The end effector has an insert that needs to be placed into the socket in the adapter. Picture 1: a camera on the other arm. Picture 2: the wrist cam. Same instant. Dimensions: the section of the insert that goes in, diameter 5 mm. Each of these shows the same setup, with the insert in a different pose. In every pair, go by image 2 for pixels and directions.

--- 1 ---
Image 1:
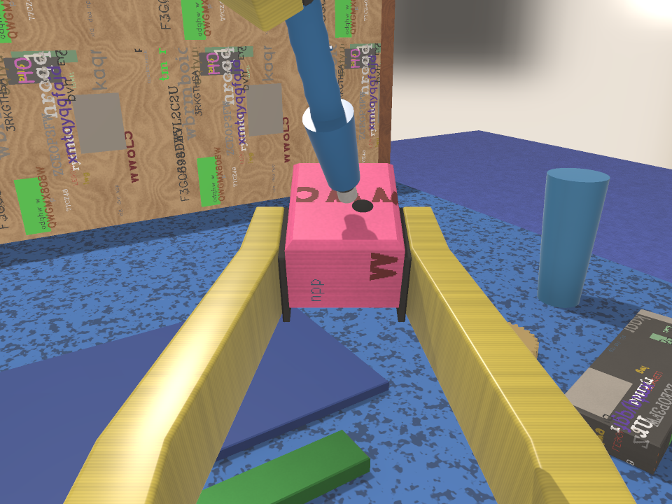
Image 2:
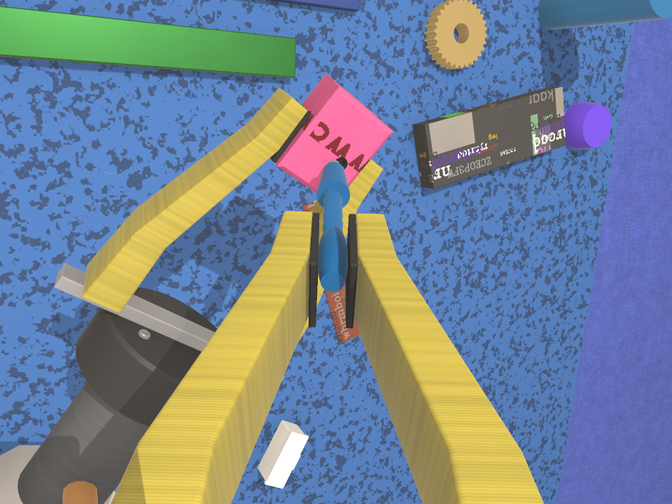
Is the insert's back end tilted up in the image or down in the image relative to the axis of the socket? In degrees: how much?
Down, 1°
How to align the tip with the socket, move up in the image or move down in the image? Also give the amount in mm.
Down, 1.4 mm
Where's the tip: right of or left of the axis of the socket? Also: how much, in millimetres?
Left, 4.0 mm
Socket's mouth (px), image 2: (340, 164)
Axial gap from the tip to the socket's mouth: 4.2 mm

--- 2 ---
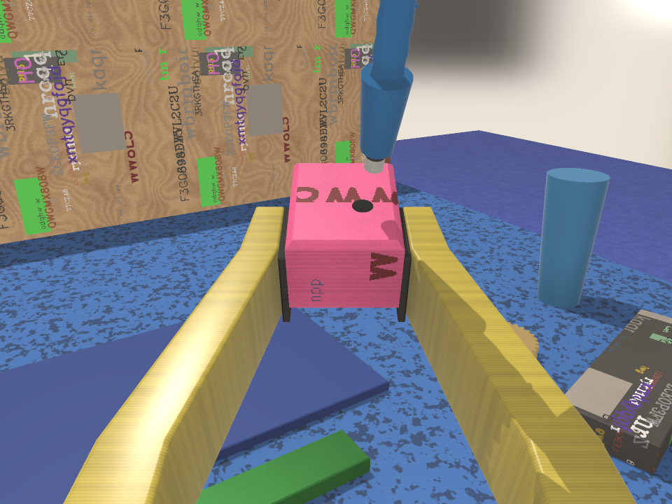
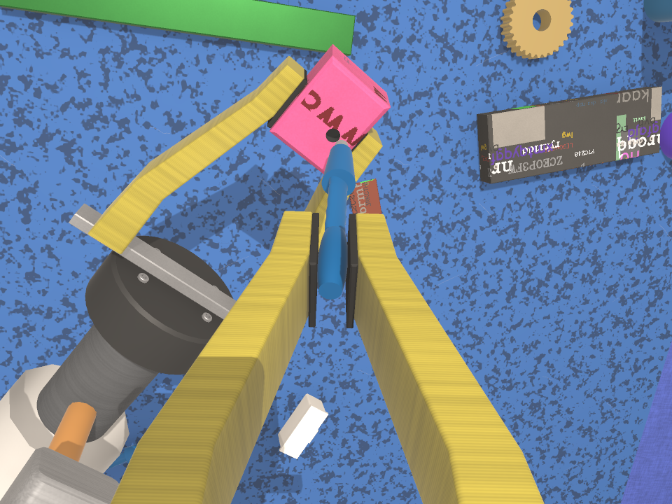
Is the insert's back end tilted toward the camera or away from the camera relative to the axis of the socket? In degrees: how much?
Away, 8°
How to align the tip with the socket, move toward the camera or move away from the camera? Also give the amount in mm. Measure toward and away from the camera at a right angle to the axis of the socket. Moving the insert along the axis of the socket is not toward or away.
Toward, 0.1 mm
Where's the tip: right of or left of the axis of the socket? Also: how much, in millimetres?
Right, 3.2 mm
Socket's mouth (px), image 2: (333, 135)
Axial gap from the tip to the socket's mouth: 10.6 mm

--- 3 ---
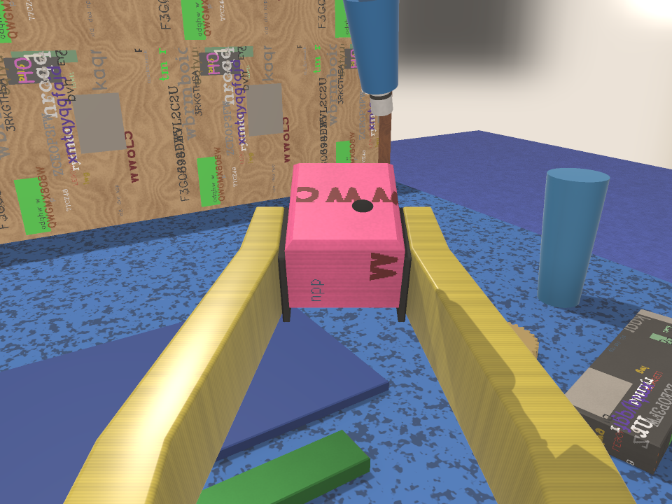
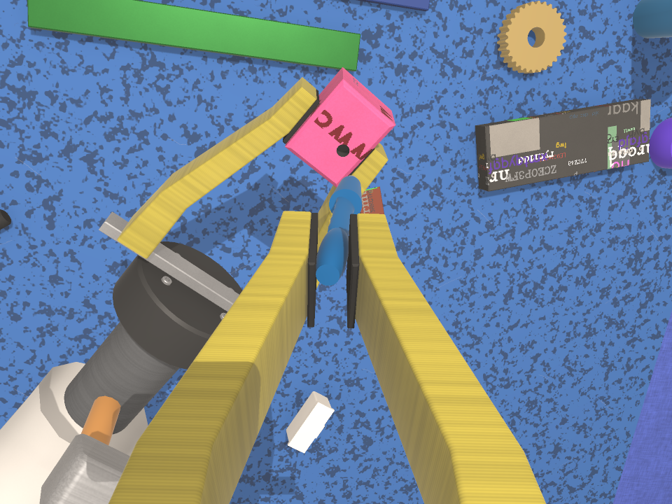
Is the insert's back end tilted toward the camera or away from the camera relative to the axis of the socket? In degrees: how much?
Toward, 6°
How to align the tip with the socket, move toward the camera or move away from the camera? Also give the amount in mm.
Toward, 2.3 mm
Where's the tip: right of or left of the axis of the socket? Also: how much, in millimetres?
Right, 2.9 mm
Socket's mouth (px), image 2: (343, 150)
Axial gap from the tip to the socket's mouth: 27.1 mm
